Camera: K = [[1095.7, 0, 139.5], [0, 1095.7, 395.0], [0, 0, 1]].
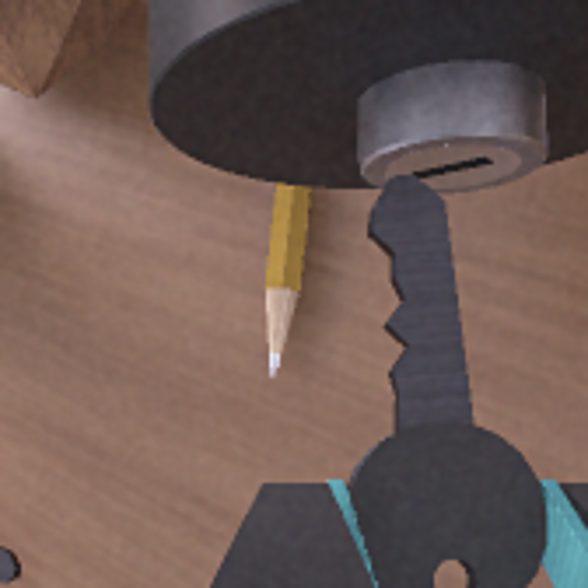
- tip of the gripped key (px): (400, 178)
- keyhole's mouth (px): (451, 167)
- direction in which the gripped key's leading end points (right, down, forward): [-0.09, -0.99, 0.12]
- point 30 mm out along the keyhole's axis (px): (462, 457)
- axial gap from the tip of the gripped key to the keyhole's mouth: 2.8 mm
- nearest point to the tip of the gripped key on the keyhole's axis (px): (452, 194)
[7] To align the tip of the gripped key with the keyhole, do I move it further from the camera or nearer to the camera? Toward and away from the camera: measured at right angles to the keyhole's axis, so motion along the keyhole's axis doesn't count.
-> further
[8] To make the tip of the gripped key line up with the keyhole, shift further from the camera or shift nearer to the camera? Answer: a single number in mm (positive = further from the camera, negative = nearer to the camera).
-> 6.5
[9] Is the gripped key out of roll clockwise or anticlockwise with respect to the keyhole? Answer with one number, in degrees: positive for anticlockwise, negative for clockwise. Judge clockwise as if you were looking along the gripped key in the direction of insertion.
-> -39
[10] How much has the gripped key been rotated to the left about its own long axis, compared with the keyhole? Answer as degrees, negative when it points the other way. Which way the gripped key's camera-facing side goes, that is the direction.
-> -39
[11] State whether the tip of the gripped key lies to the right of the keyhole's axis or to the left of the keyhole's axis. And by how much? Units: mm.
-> 5.0 mm left
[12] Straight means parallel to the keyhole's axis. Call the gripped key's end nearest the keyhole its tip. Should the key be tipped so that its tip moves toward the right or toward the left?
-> Its tip should move toward the right.
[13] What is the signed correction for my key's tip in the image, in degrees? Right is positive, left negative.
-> 5°
